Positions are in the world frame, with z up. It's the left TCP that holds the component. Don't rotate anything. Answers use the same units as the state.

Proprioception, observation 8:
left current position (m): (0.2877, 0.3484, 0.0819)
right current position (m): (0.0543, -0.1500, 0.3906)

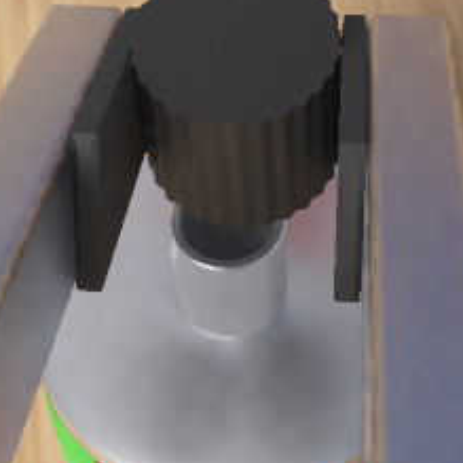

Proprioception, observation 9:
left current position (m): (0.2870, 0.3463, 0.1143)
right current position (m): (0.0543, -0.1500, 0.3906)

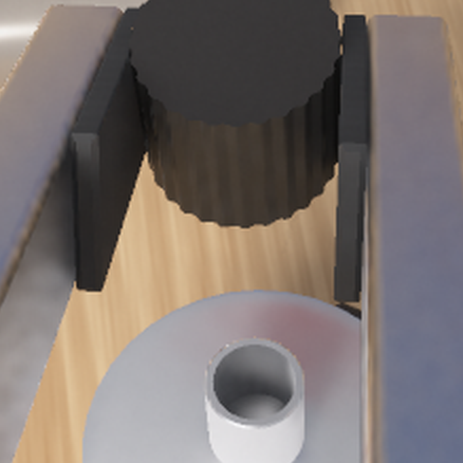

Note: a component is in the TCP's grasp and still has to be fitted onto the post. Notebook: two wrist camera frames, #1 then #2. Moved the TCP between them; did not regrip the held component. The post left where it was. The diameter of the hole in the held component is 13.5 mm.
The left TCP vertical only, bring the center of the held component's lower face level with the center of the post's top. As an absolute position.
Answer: (0.2870, 0.3463, 0.0728)
